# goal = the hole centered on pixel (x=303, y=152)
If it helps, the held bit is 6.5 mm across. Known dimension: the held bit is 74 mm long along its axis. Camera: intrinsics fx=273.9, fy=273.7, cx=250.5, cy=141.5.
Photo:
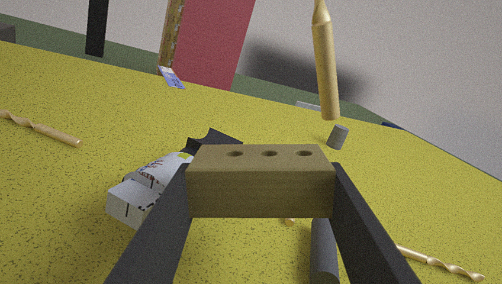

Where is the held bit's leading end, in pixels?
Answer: (330, 118)
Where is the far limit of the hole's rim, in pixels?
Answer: (303, 150)
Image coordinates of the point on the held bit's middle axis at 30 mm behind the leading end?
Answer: (322, 32)
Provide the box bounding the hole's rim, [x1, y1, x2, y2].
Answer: [294, 150, 312, 155]
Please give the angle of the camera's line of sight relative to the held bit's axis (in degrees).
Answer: 68°
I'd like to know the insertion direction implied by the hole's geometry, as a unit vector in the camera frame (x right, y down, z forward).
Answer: [0.02, 0.95, 0.30]
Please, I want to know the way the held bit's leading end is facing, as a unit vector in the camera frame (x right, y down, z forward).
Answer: [0.21, 0.89, 0.41]
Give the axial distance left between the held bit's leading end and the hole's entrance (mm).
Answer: 14.6 mm
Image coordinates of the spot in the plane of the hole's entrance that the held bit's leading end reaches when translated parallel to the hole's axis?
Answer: (328, 155)
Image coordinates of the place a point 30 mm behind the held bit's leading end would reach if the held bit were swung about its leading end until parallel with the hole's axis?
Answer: (337, 30)
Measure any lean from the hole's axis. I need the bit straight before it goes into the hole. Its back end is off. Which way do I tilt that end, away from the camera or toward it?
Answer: Away from the camera.
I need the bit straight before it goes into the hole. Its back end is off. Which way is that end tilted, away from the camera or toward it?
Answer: Toward the camera.
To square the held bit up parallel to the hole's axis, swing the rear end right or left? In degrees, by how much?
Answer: right, 9°
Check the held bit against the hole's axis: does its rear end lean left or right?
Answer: left
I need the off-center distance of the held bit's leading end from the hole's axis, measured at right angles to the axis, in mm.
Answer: 9.6 mm
